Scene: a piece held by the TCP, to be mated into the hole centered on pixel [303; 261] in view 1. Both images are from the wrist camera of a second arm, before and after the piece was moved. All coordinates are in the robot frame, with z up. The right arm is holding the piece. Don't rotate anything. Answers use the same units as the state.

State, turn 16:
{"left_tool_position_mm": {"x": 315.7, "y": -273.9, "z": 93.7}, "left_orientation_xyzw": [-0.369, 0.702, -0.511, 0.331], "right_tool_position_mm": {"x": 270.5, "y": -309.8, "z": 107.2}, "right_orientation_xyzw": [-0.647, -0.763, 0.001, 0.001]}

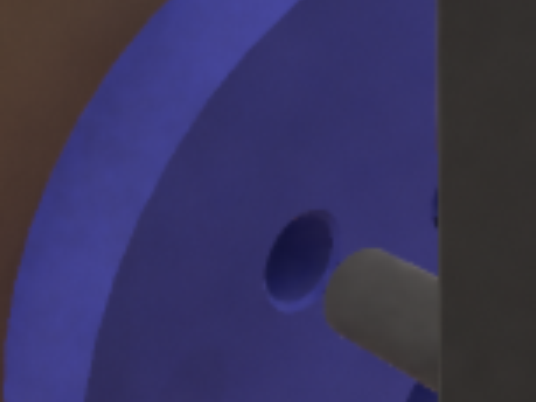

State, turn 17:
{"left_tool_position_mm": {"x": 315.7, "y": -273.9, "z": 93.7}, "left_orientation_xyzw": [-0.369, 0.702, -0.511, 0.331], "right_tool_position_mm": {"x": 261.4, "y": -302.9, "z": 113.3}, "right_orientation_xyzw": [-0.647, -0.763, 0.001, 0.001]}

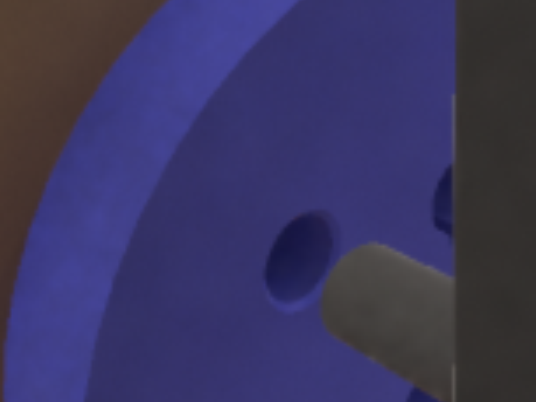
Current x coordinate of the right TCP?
261.4
